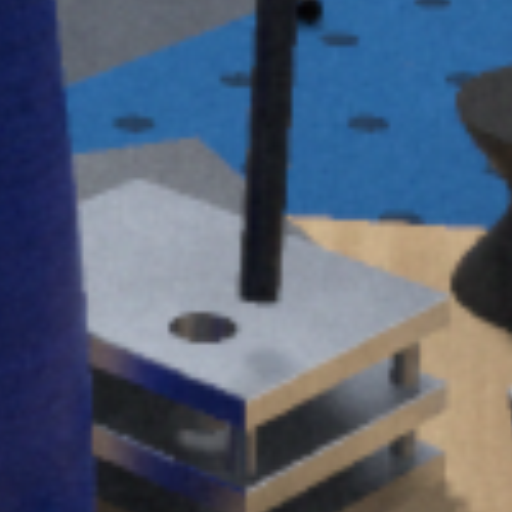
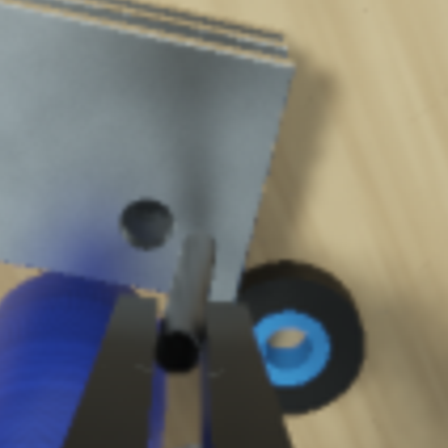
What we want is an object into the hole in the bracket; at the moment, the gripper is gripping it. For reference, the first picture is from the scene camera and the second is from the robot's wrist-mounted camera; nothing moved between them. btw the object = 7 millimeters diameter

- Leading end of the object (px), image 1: [258, 298]
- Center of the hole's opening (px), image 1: [202, 327]
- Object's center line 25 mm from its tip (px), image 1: [267, 151]
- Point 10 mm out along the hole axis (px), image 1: [203, 273]
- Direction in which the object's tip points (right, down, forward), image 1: [-0.06, 1.00, 0.03]
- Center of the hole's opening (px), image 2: [147, 224]
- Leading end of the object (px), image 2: [199, 247]
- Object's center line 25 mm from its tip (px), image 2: [193, 276]
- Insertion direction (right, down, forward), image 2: [-0.03, -0.33, 0.94]
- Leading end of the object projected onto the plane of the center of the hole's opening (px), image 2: [199, 230]
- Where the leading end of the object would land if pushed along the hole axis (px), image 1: [257, 346]
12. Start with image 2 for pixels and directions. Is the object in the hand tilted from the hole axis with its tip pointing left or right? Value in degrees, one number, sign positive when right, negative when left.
3
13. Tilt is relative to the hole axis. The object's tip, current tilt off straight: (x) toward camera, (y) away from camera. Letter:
y
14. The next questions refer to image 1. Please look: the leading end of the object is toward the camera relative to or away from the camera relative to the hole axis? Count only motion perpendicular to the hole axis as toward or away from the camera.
Toward
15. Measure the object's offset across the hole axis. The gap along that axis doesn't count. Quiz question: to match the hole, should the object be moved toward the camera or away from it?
Away from it
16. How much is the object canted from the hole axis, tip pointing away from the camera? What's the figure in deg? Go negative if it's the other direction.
-11
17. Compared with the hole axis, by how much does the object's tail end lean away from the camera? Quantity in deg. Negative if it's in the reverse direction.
11
